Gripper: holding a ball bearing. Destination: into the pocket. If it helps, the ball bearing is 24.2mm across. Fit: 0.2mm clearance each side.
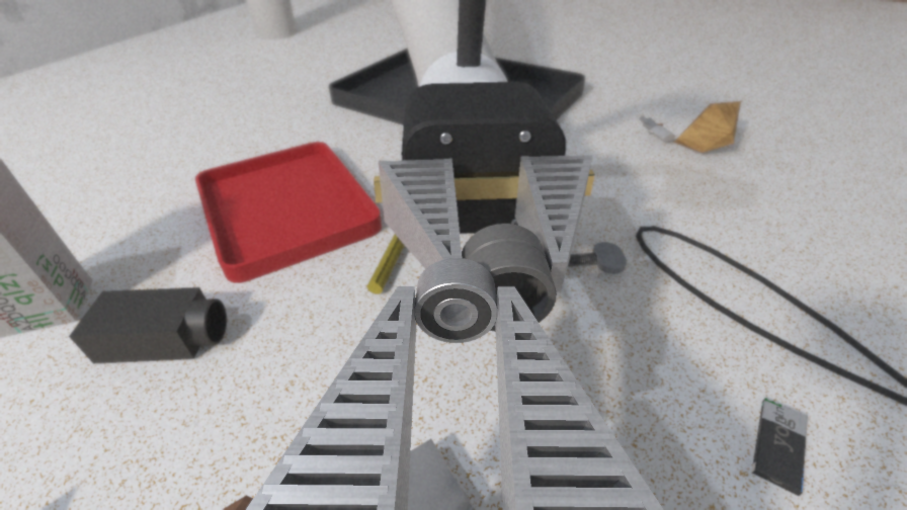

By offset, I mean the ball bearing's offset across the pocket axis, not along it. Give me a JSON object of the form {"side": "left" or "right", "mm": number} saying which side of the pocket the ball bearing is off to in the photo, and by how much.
{"side": "left", "mm": 16}
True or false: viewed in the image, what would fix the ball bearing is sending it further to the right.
True
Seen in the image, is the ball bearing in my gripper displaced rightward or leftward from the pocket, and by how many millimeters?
Leftward, 16 mm
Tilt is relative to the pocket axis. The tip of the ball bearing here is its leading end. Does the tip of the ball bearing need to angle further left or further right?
Further left
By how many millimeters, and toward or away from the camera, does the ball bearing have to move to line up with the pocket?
9 mm away from the camera.
